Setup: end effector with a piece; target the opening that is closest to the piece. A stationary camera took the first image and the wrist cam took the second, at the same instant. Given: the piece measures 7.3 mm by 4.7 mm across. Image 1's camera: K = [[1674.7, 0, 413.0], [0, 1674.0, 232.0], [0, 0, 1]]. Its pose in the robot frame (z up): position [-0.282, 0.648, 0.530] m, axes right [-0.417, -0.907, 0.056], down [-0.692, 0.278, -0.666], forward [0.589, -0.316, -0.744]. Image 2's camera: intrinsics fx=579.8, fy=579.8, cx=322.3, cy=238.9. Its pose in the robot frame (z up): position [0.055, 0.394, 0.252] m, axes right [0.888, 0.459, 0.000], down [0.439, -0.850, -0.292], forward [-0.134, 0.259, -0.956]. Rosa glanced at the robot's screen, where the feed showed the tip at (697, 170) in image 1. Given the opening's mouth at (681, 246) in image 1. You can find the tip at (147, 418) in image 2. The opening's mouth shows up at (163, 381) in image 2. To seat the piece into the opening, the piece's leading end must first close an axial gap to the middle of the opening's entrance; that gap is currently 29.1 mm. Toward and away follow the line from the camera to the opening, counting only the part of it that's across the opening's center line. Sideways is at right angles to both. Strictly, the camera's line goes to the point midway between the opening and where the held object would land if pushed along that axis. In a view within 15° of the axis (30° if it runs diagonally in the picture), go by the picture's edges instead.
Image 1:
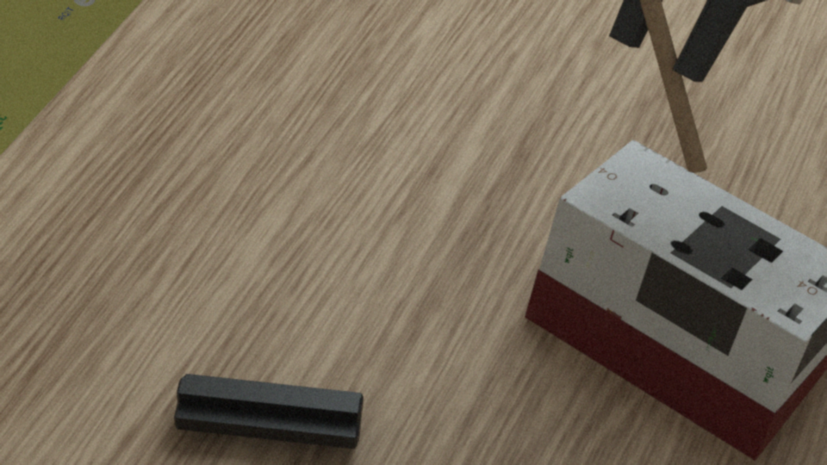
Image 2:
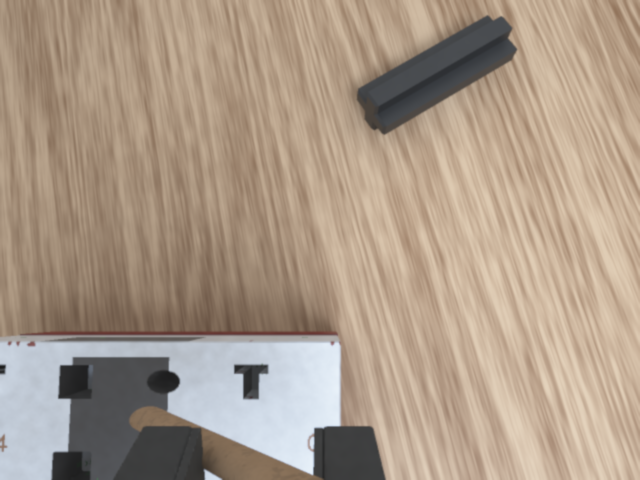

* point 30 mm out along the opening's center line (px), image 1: (705, 179)
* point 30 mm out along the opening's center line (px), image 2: (122, 400)
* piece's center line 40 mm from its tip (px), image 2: (233, 461)
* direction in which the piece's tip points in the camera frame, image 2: [-0.56, 0.10, 0.82]
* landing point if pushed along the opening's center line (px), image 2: (181, 396)
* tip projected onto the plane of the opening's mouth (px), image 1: (675, 235)

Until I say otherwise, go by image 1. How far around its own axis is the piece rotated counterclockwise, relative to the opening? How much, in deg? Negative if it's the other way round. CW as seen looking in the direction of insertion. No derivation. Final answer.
0

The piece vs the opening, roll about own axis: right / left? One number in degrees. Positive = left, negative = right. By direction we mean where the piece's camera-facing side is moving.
0

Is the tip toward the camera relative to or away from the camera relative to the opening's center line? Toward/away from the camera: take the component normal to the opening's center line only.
away

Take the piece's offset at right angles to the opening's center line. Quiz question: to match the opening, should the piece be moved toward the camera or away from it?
Toward it

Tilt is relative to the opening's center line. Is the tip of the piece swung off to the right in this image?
Yes.

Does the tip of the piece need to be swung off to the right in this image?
No.

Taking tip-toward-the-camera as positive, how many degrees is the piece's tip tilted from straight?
12 degrees

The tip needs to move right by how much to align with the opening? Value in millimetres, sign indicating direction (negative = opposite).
+3

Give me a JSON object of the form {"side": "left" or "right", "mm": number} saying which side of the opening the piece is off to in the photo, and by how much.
{"side": "left", "mm": 3}

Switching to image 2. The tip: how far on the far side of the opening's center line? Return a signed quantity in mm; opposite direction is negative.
-3
